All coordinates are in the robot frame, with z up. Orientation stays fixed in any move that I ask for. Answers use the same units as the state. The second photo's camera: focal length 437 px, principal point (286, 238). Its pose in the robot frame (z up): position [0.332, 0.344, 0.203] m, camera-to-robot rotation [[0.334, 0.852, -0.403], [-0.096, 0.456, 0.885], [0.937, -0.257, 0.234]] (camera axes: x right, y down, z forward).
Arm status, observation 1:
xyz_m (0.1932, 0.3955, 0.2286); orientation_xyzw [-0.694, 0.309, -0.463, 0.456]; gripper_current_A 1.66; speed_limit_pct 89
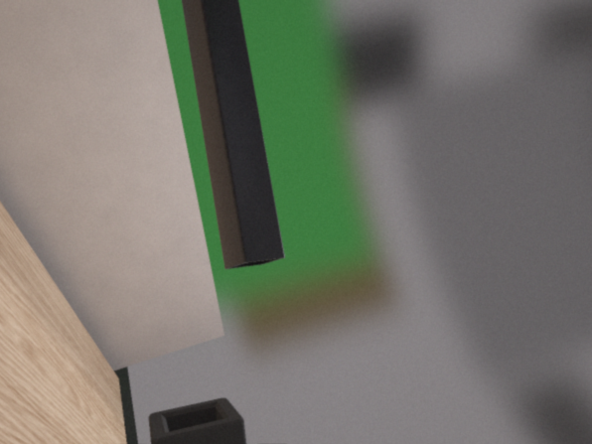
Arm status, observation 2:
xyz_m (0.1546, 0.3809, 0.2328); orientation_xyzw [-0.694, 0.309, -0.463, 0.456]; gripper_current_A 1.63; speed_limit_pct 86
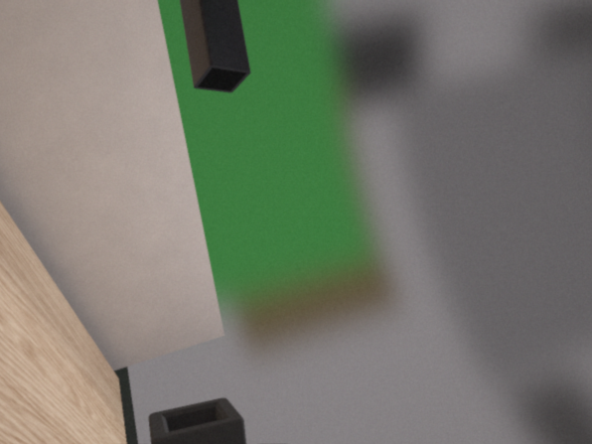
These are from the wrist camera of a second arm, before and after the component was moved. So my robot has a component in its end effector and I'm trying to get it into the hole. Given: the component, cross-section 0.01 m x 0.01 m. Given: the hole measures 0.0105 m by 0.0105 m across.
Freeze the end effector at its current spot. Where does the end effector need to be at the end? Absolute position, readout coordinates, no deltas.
(0.1546, 0.3809, 0.2328)

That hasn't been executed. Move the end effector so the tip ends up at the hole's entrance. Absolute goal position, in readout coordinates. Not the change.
(0.2174, 0.4052, 0.2083)

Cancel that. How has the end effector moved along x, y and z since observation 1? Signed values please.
(-0.0386, -0.0146, 0.0042)

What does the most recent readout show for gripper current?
1.63 A
